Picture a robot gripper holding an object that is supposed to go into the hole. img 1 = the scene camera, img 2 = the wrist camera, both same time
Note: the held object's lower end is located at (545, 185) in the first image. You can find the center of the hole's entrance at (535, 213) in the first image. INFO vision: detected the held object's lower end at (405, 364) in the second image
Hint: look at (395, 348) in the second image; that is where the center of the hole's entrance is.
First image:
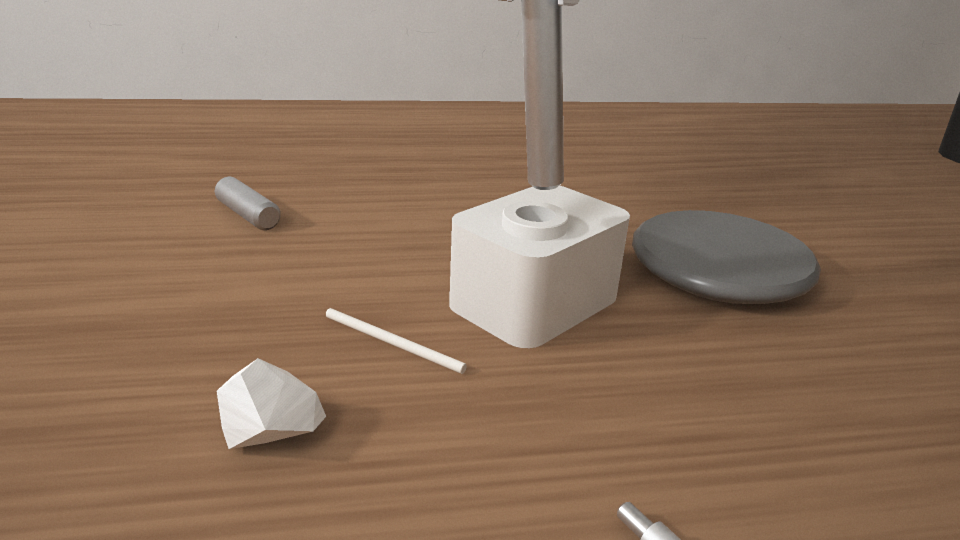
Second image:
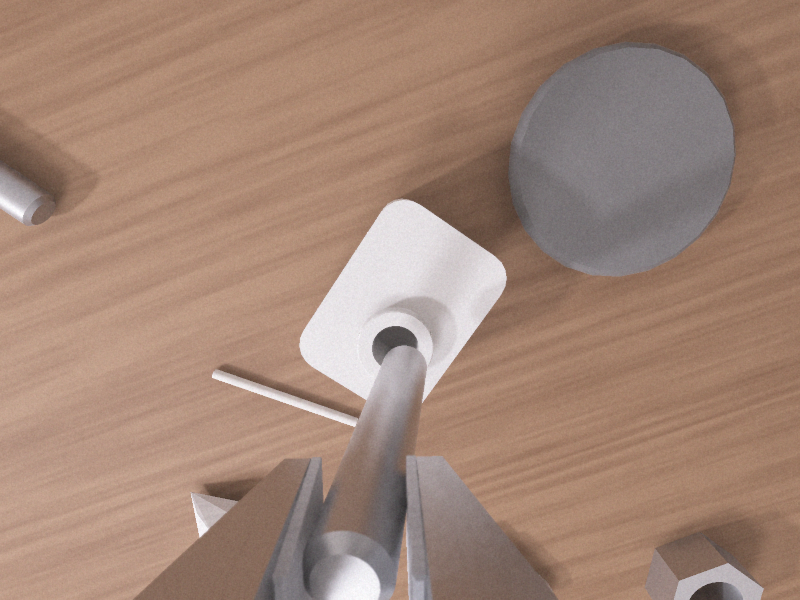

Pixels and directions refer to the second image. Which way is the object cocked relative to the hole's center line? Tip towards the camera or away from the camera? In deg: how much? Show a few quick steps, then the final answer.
If it were straight, the object would be seen about 20° from end-on
It's seen about 20° from end-on
Its back end leans 20 - 20 = 0°
Answer: 0°
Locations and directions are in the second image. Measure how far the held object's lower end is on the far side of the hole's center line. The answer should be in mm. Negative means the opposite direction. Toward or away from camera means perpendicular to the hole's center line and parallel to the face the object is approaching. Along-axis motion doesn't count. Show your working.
The second image: tip at (405, 364), hole at (395, 348)
The first image: tip at (545, 185), hole at (535, 213)
Let g be the gap along the axis, d the offset away from the second image's camera, and s the offset to the right in the second image
s ≈ 2.9 mm
In the second image it looks 5.0 mm out along the axis: 0.31 g + 0.95 d - 0.03 s = 5.0
In the first image it looks 10.8 mm out along the axis: 0.92 g - 0.39 d - 0.01 s = 10.8
Solving: g = 12.3 mm, d = 1.3 mm
Answer: 1.3
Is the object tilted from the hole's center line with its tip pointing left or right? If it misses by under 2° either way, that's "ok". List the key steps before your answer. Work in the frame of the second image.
Tip at (405, 364)
50 mm back along its center line: (383, 444)
If it were straight, that would be at (411, 446)
The difference has a component of 28.1 px left
At about 4.77 px/mm, that's 28.1 / 4.77 = 5.9 mm
Its back end leans asin(5.9 / 50) = 7° that way, so its tip points right
Answer: right
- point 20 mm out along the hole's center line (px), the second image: (395, 369)
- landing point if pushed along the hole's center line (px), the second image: (404, 352)
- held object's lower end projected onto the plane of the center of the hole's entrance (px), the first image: (542, 215)
